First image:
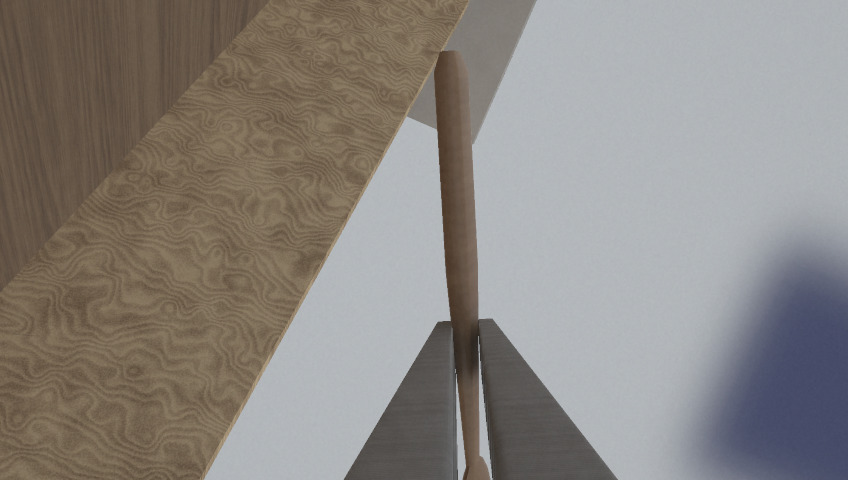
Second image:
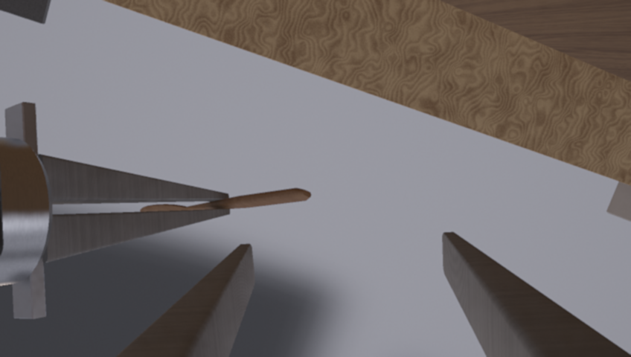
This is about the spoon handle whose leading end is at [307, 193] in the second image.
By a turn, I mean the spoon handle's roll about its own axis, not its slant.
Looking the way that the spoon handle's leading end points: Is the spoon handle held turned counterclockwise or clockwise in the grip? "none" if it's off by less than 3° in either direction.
Counterclockwise
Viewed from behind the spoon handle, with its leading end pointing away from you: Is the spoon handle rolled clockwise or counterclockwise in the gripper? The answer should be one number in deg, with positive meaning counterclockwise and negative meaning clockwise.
16
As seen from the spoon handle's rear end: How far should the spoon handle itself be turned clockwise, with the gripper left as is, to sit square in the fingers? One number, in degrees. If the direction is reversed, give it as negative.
16
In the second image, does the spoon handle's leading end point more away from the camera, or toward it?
Toward
